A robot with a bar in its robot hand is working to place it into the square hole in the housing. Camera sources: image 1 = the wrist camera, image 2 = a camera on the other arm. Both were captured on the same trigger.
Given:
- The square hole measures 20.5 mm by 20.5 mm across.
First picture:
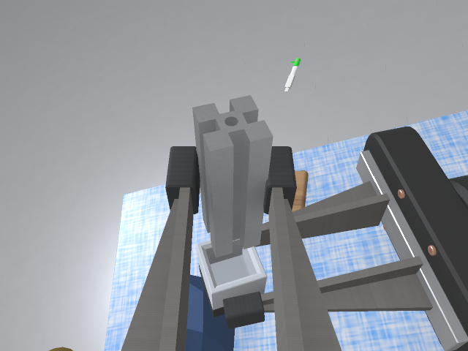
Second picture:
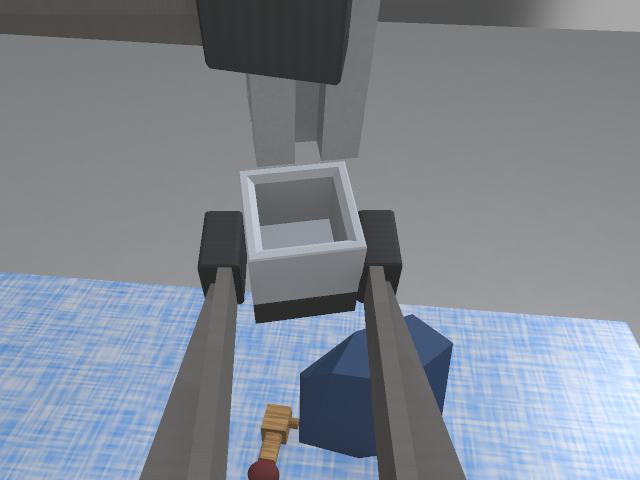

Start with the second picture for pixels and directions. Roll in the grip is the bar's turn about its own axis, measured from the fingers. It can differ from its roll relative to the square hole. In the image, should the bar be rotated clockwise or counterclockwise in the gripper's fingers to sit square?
clockwise
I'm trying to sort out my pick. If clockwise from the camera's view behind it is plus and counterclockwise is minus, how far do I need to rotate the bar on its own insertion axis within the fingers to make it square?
18°
